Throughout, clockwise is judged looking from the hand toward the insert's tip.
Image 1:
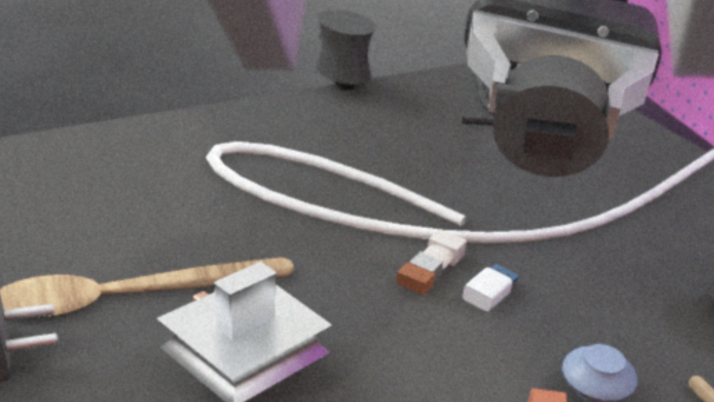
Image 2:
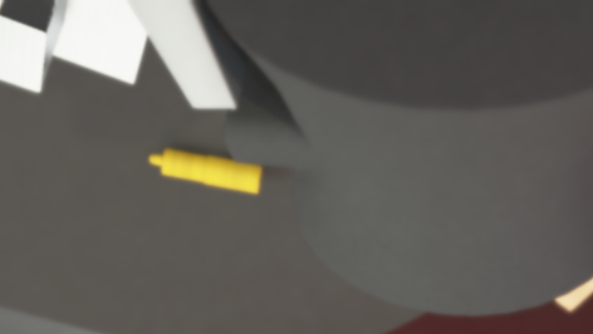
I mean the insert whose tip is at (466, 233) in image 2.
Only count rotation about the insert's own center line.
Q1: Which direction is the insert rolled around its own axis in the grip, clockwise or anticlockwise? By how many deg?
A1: 6° clockwise
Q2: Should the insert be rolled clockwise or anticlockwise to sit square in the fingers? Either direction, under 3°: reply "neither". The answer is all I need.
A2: anticlockwise
